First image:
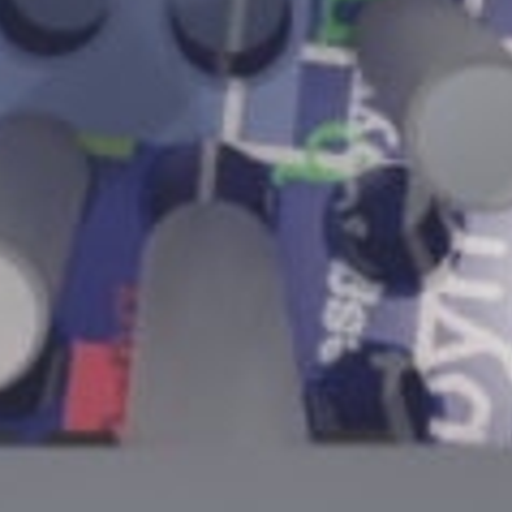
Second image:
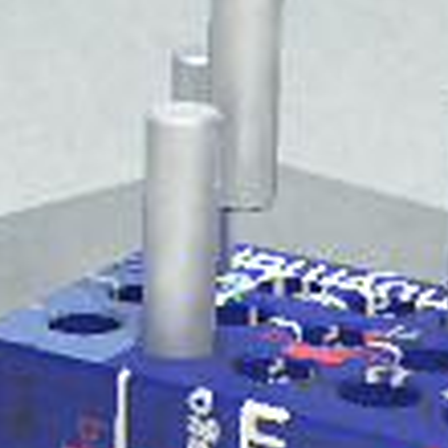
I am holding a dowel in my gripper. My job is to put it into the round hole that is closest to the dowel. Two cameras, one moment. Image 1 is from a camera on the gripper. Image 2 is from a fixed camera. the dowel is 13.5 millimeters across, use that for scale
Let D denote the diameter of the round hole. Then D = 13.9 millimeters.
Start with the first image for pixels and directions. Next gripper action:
It's lined up and straight, so push it straight in.
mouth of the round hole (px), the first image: (209, 204)
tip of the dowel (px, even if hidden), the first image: (210, 265)
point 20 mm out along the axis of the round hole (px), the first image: (210, 260)
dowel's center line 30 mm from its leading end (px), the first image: (213, 386)
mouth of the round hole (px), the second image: (235, 311)
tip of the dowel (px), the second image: (239, 203)
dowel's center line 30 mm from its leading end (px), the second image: (245, 45)
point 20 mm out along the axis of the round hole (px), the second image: (239, 211)
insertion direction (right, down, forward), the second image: [-0.01, 0.93, 0.37]
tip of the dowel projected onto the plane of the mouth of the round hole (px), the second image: (235, 311)
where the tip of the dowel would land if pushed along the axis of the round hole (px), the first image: (209, 204)

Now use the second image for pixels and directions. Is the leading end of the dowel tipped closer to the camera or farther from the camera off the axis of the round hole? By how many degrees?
0°

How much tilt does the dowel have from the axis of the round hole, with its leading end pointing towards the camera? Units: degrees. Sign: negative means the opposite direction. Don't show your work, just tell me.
0
